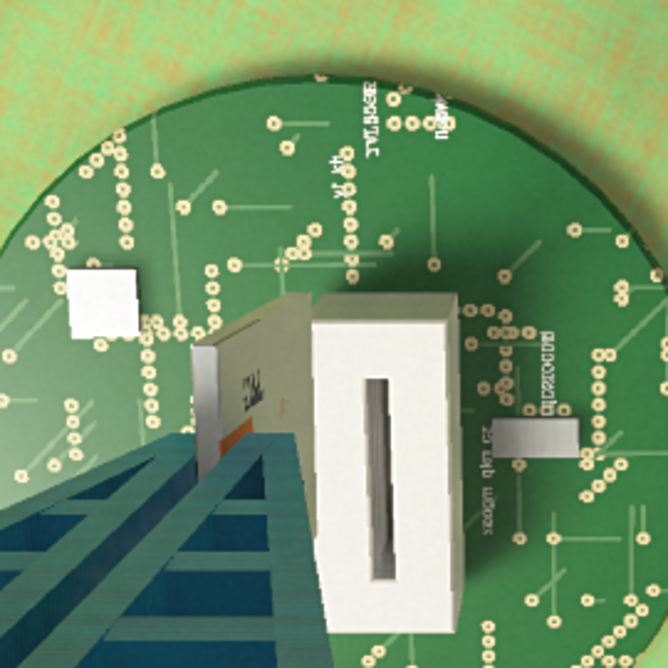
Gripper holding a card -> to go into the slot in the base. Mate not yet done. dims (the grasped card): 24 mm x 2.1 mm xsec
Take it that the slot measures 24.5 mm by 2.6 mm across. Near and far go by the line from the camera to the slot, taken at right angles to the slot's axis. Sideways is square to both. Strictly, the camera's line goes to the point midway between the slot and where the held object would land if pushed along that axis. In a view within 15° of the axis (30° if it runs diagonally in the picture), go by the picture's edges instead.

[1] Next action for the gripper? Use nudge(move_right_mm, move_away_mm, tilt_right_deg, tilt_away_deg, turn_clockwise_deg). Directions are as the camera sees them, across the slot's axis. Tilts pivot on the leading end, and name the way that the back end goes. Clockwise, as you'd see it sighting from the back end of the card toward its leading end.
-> nudge(10.3, 12.3, 4, 4, 0)
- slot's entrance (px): (380, 481)
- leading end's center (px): (304, 414)
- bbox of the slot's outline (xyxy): [365, 379, 395, 580]
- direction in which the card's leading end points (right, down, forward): [0.03, -0.15, 0.99]
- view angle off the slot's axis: 22 degrees

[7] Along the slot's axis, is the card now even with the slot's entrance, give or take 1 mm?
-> no
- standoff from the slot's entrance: 24 mm
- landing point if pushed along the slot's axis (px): (343, 350)
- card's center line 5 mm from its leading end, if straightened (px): (294, 430)
